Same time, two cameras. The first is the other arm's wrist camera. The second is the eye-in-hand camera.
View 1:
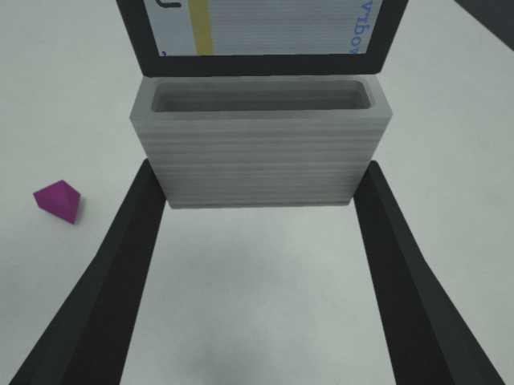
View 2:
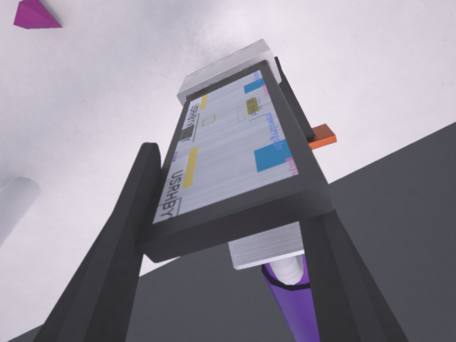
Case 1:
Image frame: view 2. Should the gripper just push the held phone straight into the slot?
Yes. It's lined up and straight, so guide it straight in.
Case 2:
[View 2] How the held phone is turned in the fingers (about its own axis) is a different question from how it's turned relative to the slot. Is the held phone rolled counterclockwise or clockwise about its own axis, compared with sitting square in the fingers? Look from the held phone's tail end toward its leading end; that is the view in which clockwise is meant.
counterclockwise
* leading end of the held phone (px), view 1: (261, 63)
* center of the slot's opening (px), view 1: (260, 92)
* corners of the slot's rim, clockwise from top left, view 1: (156, 79), (362, 77), (374, 106), (147, 109)
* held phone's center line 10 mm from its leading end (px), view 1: (262, 13)
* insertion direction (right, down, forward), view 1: [0.00, 0.57, 0.82]
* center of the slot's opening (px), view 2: (228, 88)
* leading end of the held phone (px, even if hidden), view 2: (227, 91)
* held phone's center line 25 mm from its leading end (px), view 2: (228, 110)
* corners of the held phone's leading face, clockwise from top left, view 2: (185, 102), (267, 64), (272, 80), (193, 115)
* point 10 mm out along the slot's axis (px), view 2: (228, 94)
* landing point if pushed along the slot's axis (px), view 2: (228, 87)
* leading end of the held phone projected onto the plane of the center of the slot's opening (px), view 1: (261, 91)
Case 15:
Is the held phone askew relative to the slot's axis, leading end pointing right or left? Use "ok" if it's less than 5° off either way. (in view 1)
ok
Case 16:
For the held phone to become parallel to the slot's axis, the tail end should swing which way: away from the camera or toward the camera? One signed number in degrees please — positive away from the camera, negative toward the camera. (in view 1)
1
